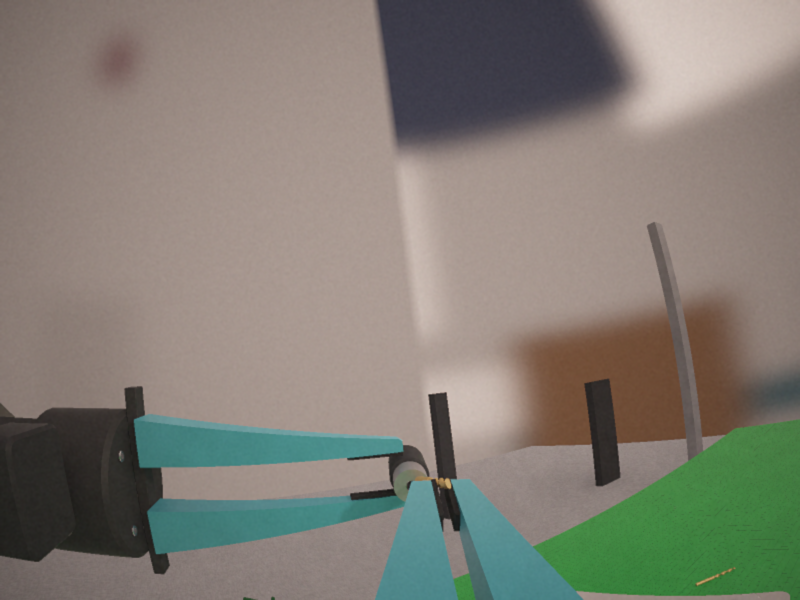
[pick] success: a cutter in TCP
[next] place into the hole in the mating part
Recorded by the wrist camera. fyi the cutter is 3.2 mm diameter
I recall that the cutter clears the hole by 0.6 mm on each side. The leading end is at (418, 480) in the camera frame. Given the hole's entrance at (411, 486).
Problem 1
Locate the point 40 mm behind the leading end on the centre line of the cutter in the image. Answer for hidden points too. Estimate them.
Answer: (441, 482)

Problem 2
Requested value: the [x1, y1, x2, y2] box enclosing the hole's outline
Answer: [406, 481, 417, 491]

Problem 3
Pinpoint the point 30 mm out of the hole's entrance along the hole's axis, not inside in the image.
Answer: (418, 511)

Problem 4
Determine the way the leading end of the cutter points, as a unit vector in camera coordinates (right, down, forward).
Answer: [-0.13, 0.37, 0.92]

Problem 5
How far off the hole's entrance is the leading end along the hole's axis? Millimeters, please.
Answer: 1.8 mm

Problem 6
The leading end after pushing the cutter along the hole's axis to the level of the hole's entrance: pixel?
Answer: (418, 479)

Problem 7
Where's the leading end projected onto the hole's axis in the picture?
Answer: (412, 487)

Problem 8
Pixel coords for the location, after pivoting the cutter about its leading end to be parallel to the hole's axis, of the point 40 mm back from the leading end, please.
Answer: (429, 515)

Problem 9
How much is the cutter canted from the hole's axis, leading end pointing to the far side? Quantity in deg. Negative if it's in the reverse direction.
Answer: 14

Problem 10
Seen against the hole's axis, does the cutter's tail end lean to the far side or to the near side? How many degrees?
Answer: Near side, 14°

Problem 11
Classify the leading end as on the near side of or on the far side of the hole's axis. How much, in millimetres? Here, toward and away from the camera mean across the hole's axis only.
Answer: Near side, 2.3 mm

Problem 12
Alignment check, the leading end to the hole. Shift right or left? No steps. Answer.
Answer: Left

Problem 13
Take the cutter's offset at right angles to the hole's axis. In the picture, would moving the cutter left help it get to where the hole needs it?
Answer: Yes
